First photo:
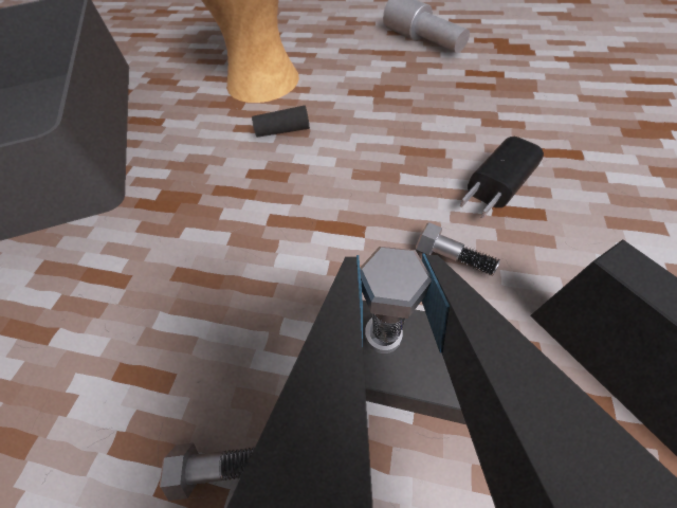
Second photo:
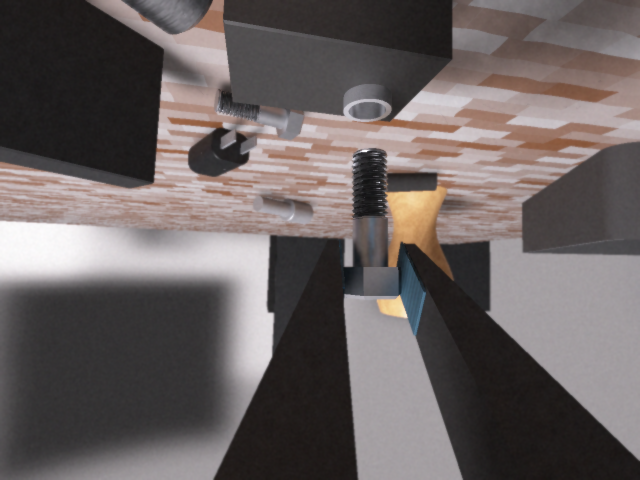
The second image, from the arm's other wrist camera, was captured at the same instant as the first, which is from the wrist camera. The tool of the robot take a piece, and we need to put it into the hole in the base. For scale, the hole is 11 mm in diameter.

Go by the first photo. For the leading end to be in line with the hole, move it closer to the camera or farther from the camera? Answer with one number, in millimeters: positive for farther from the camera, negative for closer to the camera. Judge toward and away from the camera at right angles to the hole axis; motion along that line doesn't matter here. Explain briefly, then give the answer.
The first photo: leading end at (386, 329), hole at (383, 331)
The second photo: leading end at (369, 154), hole at (367, 111)
Let g be the gap along the axis, d the offset away from the first photo's camera, and s the offset to the right in the first photo
s ≈ 0.8 mm
In the first photo it looks 1.1 mm out along the axis: 0.34 g + 0.94 d - 0.01 s = 1.1
In the second photo it looks 11.2 mm out along the axis: 0.89 g + 0.41 d - 0.18 s = 11.2
Solving: g = 14.6 mm, d = -4.1 mm
Final answer: 4.1
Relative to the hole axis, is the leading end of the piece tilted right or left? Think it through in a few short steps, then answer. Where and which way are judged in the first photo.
Leading end at (386, 329)
30 mm back along its center line: (392, 290)
If it were straight, that would be at (395, 289)
The difference has a component of 3.2 px left
At about 3.87 px/mm, that's 3.2 / 3.87 = 0.8 mm
Its tail end leans asin(0.8 / 30) = 2° that way, so its leading end points right
Final answer: right
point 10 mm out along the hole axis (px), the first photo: (385, 322)
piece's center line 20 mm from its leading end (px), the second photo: (370, 224)
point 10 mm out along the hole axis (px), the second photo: (366, 143)
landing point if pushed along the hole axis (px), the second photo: (370, 104)
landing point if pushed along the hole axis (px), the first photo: (383, 342)
